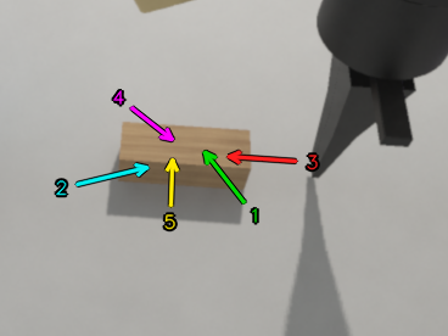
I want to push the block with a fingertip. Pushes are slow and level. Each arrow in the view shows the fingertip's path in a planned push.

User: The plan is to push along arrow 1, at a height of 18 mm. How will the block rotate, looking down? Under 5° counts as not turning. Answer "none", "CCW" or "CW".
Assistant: CCW

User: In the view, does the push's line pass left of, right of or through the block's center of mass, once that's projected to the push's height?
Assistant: Right of it

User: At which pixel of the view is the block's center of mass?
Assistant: (183, 155)

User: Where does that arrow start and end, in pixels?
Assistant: From (243, 202) to (205, 152)
